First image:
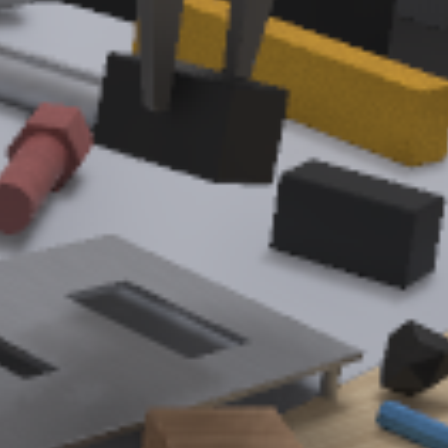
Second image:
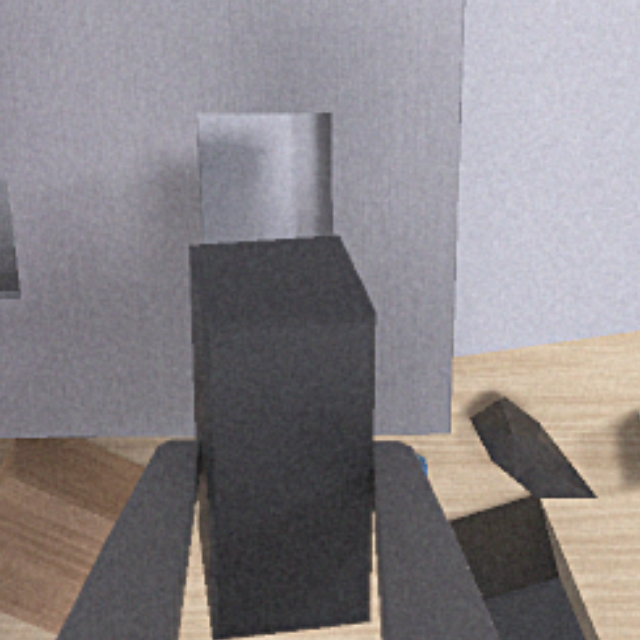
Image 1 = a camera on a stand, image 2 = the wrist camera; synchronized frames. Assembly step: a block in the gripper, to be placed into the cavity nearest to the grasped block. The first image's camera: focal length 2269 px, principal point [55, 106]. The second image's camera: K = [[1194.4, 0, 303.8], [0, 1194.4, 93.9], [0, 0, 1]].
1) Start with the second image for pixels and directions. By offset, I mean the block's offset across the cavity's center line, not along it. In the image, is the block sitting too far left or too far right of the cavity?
Right

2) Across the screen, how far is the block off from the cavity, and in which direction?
1.5 mm to the right

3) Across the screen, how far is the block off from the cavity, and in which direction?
1.5 mm to the right

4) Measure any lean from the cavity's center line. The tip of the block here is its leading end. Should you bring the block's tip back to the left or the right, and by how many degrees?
The right, 9°

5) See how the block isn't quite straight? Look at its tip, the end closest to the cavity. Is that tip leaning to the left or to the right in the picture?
Left

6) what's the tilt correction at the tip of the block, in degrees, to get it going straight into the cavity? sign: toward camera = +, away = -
+6°
